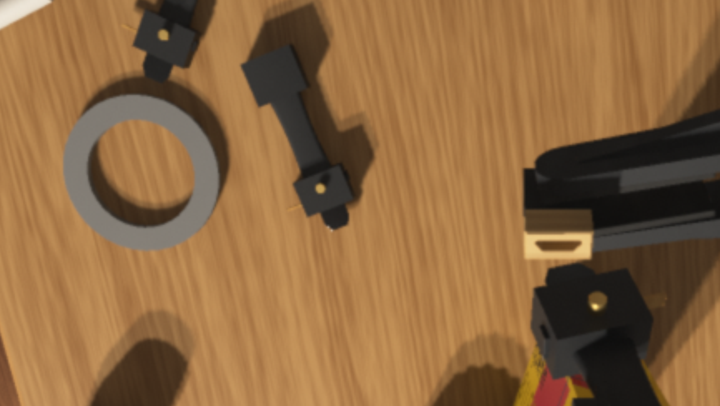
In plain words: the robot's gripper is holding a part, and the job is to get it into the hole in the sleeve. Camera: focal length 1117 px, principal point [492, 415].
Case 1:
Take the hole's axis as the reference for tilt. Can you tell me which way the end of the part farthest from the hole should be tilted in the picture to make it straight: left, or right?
Left
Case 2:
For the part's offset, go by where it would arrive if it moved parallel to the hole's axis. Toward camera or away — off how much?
13.7 mm toward the camera.
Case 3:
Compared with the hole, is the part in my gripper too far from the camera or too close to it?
It's too close to the camera.
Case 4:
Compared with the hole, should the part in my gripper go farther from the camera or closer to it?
It should go farther from the camera.
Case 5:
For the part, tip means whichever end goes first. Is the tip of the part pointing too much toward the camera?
Yes
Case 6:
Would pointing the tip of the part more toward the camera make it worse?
Yes
